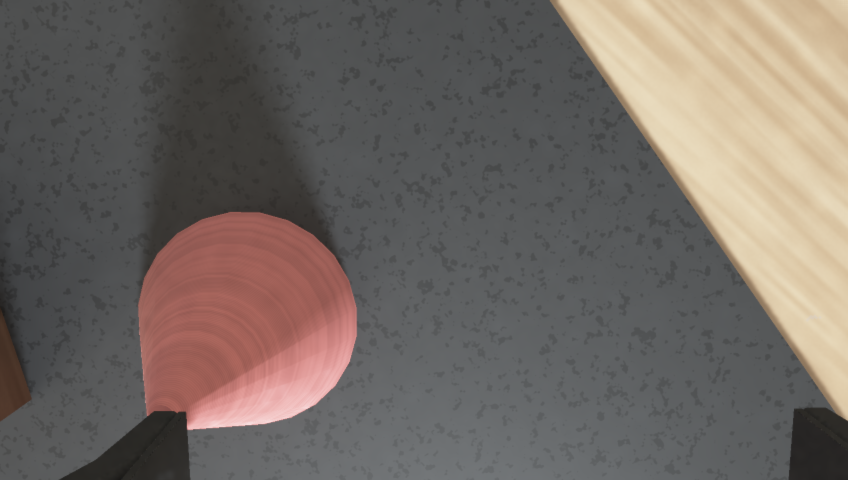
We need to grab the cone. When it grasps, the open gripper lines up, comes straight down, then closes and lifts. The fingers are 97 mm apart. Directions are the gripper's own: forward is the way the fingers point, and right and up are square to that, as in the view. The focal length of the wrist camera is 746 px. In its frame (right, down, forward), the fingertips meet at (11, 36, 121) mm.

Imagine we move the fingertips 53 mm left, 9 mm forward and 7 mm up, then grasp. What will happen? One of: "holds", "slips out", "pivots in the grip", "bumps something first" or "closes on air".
holds
